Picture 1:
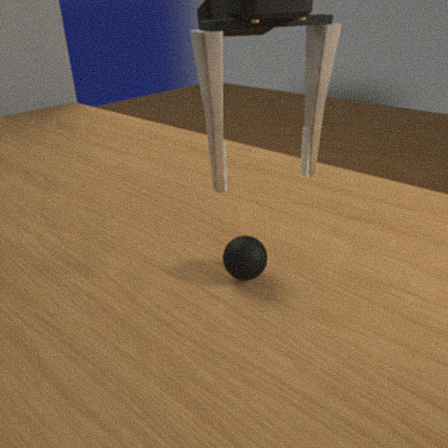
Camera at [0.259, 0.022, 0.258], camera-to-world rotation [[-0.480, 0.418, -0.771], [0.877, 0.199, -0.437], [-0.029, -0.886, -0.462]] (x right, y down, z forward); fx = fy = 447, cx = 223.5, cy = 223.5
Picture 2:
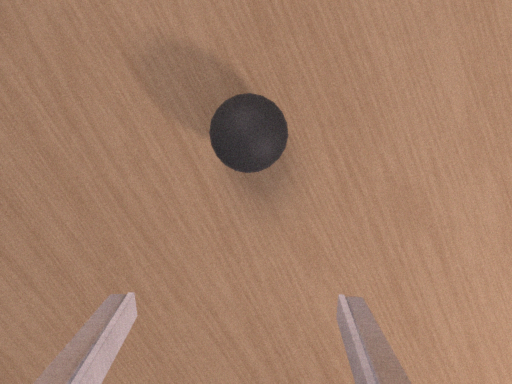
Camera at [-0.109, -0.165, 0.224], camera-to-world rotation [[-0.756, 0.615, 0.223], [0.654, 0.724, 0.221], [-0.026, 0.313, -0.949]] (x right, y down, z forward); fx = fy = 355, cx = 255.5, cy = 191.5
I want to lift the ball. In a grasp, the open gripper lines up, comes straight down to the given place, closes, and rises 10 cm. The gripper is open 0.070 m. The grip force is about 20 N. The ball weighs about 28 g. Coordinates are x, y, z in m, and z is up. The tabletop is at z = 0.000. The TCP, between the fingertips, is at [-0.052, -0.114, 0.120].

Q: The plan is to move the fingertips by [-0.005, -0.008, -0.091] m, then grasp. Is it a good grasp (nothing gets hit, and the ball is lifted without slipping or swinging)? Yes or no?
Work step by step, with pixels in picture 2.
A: Open fingertips: [186, 195] and [306, 195]
Their height above the table: 0.029 m
Way in: clear.
Between the pads: nothing. They close 0.009 m to the side of it.
Answer: No

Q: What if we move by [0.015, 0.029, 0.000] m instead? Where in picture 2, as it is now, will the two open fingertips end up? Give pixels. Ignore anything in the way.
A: [165, 376] and [351, 380]

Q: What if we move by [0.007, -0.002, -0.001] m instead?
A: [121, 309] and [317, 312]
